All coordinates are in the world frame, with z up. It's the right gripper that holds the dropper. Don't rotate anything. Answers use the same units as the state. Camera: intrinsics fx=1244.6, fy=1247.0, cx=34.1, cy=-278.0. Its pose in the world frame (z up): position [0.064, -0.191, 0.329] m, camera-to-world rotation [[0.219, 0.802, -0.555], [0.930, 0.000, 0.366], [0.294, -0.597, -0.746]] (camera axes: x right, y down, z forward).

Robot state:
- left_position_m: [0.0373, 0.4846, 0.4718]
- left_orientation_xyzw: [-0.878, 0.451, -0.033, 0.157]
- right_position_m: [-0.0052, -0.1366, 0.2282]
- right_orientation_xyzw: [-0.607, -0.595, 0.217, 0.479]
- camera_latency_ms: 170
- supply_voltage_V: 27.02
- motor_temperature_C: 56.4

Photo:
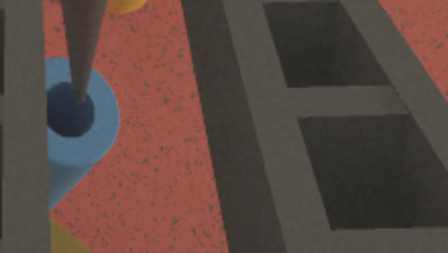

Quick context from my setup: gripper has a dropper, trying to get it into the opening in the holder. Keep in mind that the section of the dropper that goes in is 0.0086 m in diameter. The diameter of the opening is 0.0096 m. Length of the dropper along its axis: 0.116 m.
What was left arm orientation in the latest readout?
[-0.878, 0.451, -0.033, 0.157]
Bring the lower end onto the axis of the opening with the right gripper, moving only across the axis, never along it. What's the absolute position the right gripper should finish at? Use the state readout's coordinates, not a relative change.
[-0.0062, -0.1357, 0.2282]
